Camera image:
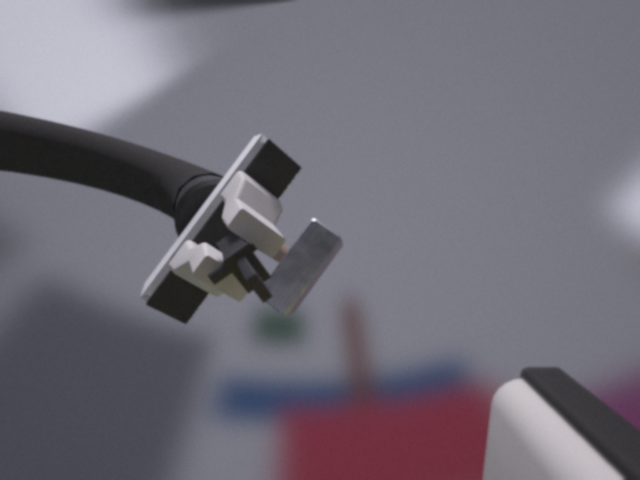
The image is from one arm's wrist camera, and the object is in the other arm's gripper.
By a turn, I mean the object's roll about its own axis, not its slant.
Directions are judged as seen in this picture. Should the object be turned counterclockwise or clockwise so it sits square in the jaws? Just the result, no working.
counterclockwise
